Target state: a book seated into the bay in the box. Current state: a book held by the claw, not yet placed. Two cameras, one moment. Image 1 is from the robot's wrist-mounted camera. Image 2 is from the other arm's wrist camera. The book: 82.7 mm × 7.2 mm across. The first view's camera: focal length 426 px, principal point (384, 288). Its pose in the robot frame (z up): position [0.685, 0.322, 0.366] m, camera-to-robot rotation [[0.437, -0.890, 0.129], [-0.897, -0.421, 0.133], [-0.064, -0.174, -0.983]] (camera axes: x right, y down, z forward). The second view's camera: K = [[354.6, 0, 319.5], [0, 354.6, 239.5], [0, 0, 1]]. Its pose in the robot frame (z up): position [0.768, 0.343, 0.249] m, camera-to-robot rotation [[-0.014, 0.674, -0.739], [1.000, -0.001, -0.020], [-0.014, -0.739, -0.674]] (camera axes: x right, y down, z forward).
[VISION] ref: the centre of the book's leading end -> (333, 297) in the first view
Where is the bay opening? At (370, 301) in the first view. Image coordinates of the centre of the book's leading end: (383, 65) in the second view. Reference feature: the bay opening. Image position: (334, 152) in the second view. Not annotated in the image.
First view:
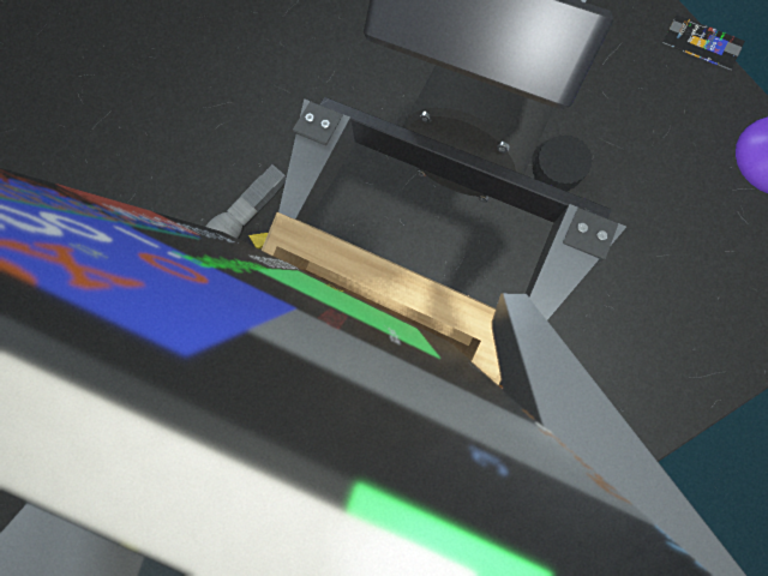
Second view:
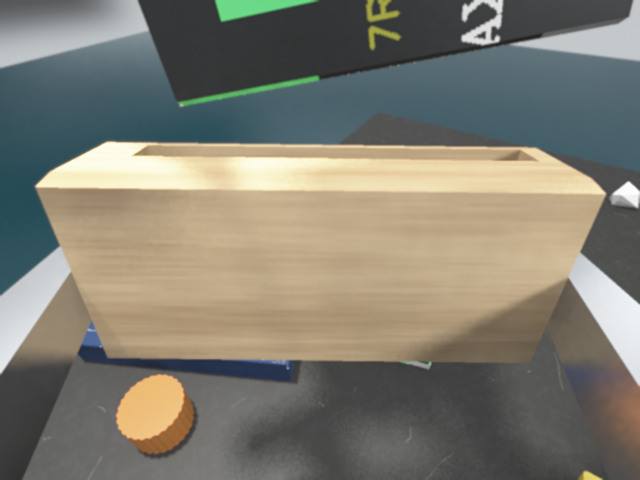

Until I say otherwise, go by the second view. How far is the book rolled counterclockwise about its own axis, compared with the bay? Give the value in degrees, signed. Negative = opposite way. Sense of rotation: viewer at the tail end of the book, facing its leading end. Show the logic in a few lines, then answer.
Across its leading end, its midline runs from (187, 102) to (611, 22)
Matched to the bay, that would run from (184, 104) to (606, 22)
So it's rolled about 2° clockwise
Answer: -2

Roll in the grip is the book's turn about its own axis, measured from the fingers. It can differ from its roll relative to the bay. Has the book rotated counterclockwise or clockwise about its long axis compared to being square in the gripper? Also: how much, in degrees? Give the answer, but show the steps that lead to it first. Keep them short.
Across its leading end, its midline runs from (187, 102) to (611, 22)
Square in the fingers, that would run from (172, 122) to (543, 21)
So it's rolled about 25° clockwise
Answer: Clockwise, 25 deg

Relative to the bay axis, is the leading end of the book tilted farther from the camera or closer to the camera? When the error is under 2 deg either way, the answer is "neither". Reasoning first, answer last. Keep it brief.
Leading end at (383, 65)
10 mm back along its center line: (378, 5)
If it were straight, that would be at (388, 4)
The difference has a component of 0.3 px closer to the camera
At about 0.46 px/mm, that's 0.3 / 0.46 = 0.7 mm
Its tail end leans asin(0.7 / 10) = 4° that way, so its leading end points farther from the camera
Answer: Farther

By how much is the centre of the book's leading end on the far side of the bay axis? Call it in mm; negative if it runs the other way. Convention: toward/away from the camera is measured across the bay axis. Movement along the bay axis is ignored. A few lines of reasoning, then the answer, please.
Leading end at (383, 65), bay at (334, 152)
Gap along the axis ≈ 16.8 mm
Pushed straight in, it lands at (375, 150)
Its miss has a component of 3.7 px farther from the camera
Scale that way ≈ 1.34 px/mm
Offset = 3.7 / 1.34 = 2.8 mm
Answer: 2.8

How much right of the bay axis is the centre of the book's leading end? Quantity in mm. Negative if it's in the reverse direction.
8.8

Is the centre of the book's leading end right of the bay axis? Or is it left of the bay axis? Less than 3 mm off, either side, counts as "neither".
Right

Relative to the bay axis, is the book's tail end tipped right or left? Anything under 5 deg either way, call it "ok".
Left

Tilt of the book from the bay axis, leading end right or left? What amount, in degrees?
Right, 10 deg

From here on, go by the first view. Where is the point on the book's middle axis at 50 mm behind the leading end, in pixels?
(311, 309)

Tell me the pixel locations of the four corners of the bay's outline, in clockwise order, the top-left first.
(276, 245), (481, 340), (471, 361), (268, 265)

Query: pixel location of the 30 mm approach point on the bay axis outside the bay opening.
(349, 305)

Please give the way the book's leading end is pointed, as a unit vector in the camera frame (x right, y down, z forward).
[-0.02, -0.03, 1.00]

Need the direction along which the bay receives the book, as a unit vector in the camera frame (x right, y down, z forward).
[0.17, 0.00, 0.99]

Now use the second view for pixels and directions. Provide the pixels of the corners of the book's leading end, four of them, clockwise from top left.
(182, 105), (191, 99), (601, 21), (621, 23)

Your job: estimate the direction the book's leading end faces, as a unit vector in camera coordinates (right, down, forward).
[0.18, 0.82, 0.55]

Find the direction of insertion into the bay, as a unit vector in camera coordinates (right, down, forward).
[-0.01, 0.86, 0.51]

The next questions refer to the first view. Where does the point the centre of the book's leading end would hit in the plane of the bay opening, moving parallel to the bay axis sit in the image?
(346, 296)
